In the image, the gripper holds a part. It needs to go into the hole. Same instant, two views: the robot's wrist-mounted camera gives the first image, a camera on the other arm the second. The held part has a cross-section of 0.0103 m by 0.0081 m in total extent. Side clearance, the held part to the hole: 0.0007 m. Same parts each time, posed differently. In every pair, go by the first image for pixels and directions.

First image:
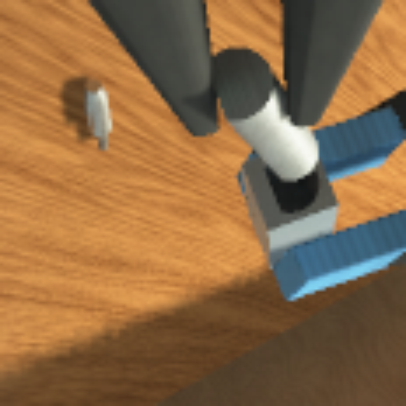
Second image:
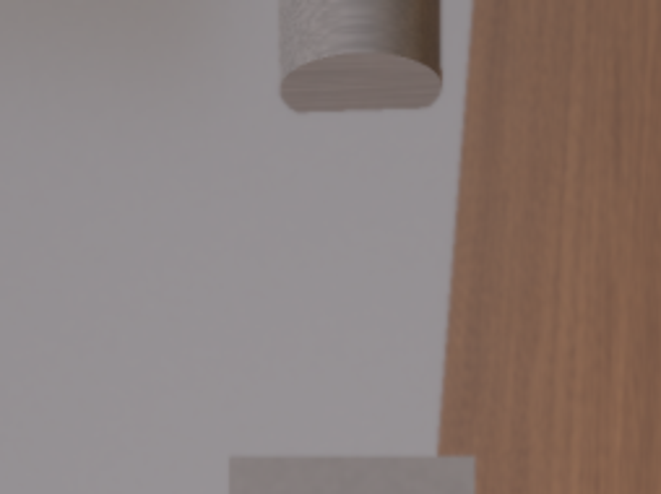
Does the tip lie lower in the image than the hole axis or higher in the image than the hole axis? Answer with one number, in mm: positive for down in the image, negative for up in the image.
-0.5
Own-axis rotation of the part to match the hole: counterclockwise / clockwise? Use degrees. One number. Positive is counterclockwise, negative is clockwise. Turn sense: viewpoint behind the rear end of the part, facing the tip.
+2.1
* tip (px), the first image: (289, 152)
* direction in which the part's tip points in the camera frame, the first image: [0.26, 0.16, 0.95]

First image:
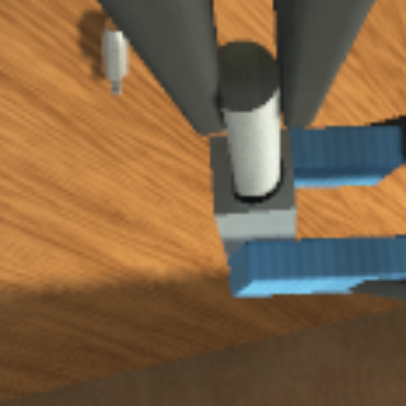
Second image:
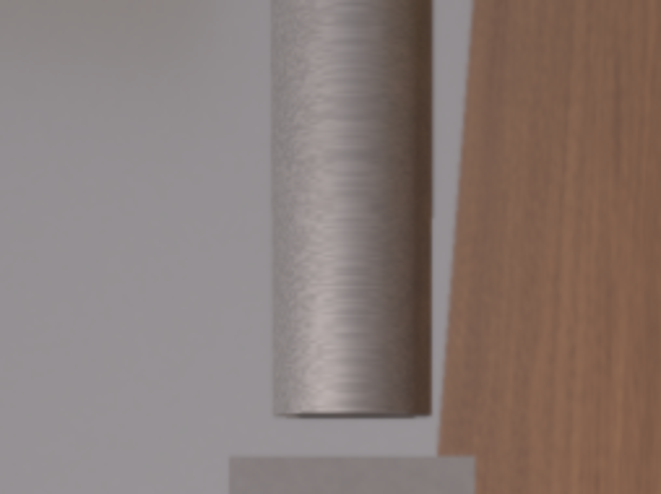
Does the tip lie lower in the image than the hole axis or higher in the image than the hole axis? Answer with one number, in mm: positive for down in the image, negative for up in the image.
0.0
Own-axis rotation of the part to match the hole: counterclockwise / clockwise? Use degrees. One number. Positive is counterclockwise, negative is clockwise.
0.0
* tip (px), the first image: (251, 168)
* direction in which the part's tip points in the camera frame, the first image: [0.12, 0.24, 0.96]

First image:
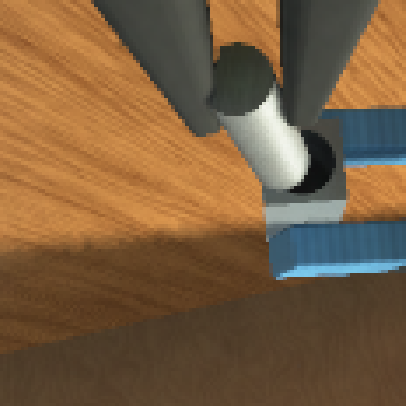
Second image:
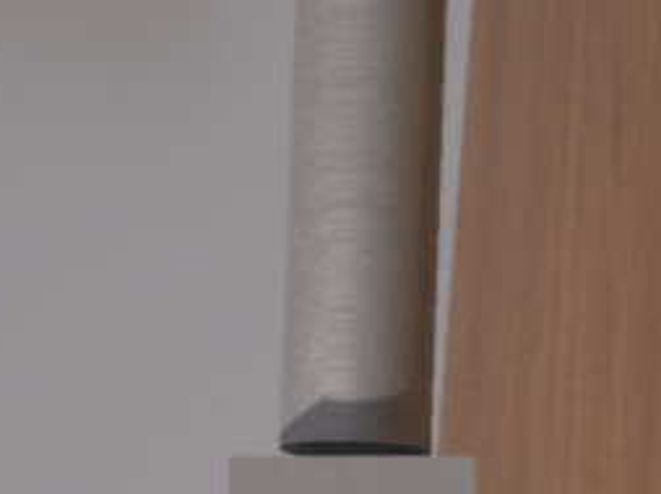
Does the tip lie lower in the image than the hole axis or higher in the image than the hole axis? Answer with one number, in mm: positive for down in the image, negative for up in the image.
0.0
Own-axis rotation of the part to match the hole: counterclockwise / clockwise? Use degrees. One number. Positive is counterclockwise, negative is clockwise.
+12.6
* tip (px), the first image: (280, 161)
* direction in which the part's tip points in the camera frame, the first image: [0.23, 0.21, 0.95]

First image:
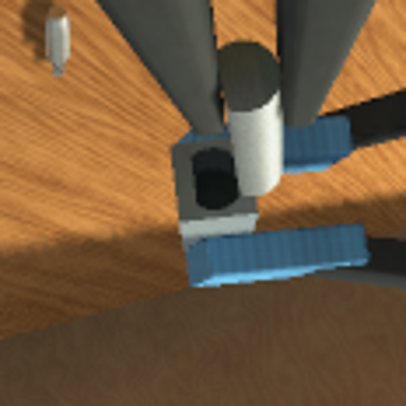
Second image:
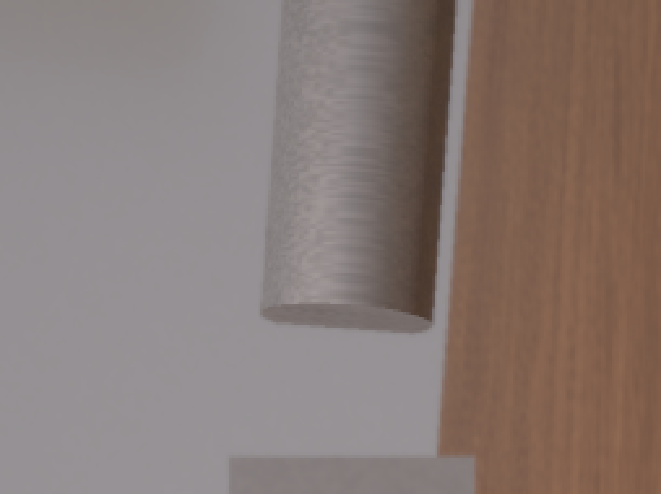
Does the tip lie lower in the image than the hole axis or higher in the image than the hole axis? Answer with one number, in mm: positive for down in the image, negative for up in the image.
-0.4
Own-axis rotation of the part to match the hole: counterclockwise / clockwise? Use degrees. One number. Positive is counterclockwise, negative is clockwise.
-2.1
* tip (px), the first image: (252, 168)
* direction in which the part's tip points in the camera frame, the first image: [0.12, 0.24, 0.96]

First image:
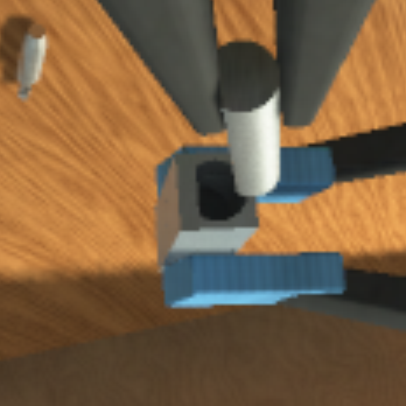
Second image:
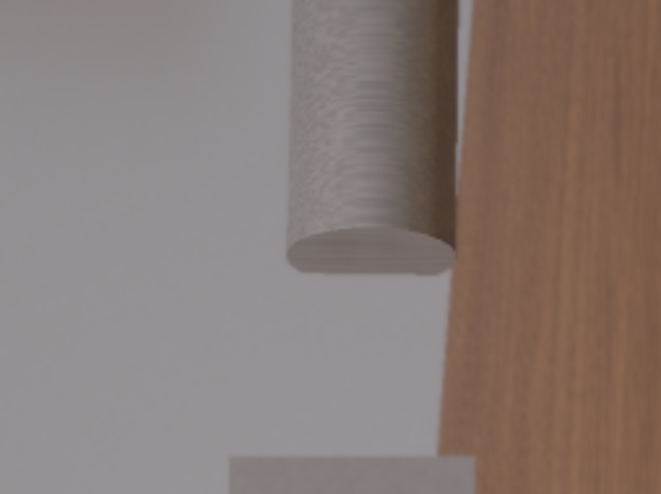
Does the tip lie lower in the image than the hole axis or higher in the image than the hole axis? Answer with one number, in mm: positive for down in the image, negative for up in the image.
-1.5
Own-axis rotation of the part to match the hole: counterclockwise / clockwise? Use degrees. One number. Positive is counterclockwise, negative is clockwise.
0.0
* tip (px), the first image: (251, 168)
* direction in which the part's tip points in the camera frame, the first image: [0.12, 0.24, 0.96]
